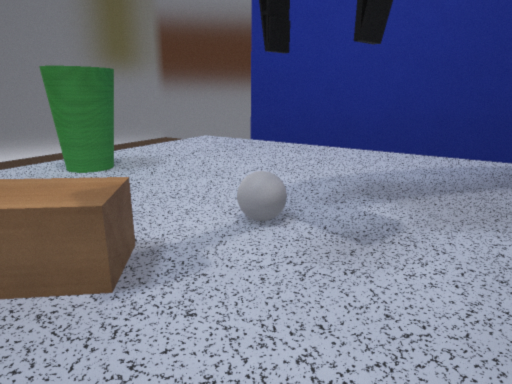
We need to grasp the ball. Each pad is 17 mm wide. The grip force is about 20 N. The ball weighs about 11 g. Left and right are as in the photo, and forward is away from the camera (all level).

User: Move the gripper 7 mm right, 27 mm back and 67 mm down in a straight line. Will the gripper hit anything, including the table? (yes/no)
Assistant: no
